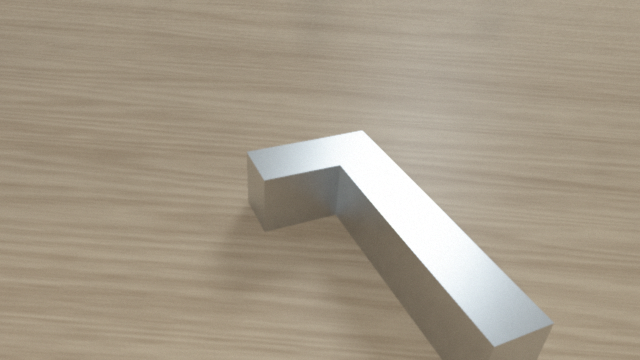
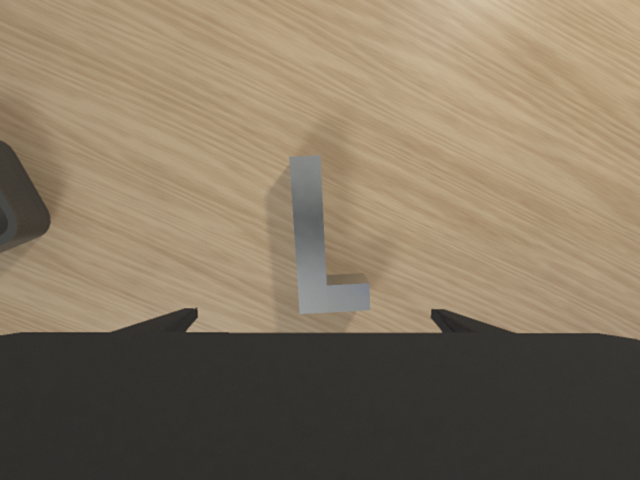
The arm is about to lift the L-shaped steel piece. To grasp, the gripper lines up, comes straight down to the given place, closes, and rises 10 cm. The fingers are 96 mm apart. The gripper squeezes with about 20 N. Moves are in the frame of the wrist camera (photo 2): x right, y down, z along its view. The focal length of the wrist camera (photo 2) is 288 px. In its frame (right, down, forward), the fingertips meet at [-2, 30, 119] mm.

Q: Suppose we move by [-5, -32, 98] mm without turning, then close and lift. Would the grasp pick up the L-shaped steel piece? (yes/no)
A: yes

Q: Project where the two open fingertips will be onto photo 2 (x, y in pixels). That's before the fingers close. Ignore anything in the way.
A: [246, 237] and [374, 238]

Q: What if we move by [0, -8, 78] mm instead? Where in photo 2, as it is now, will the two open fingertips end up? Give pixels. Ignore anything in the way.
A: [246, 271] and [387, 272]

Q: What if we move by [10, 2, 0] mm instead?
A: [222, 317] and [454, 317]

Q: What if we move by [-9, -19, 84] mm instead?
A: [236, 254] and [372, 255]

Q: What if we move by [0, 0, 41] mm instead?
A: [229, 293] and [402, 294]
